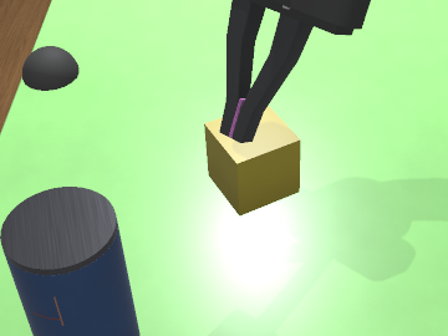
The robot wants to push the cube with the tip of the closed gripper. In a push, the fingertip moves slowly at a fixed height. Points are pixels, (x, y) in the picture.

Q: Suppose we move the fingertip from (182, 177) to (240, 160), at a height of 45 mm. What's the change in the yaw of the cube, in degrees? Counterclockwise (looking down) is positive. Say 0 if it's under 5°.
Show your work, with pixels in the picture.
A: In the picture, it goes mostly right.
The center of mass is at (252, 158). Projected to the push's height, it's at (252, 142).
The push's line passes below the center of mass.
Pushing right, below the center of mass, turns it counterclockwise.
Answer: 25
